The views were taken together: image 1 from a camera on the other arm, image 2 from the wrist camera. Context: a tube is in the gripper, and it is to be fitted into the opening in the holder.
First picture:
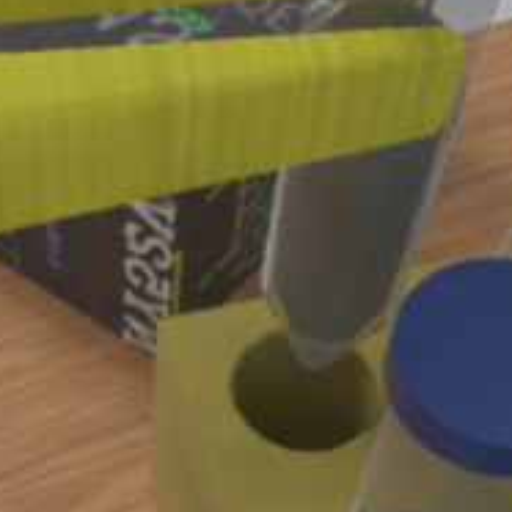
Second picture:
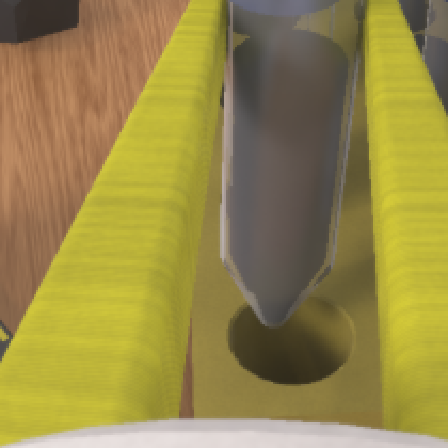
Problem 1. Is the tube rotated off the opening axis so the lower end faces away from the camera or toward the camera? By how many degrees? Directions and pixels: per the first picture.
2 deg away

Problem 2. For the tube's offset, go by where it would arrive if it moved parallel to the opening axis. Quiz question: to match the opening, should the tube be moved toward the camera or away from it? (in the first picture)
Toward it
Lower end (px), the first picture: (314,356)
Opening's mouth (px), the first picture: (306,388)
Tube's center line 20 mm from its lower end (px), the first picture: (330,291)
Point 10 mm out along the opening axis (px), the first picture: (313,356)
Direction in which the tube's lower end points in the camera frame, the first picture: [-0.03, 0.42, 0.91]
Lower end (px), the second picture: (272,317)
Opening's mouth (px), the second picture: (291,335)
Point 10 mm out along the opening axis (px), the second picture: (292,306)
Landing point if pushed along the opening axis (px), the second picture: (272,327)
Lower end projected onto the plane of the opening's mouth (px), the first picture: (311,368)
